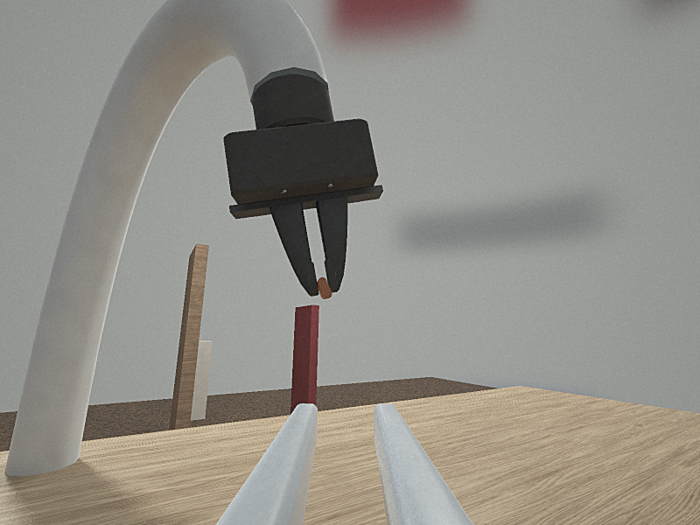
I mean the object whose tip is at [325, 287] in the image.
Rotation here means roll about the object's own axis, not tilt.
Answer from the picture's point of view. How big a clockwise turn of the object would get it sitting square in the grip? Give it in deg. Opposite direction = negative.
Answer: 13.1
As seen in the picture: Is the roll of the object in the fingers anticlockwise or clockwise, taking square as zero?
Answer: Anticlockwise
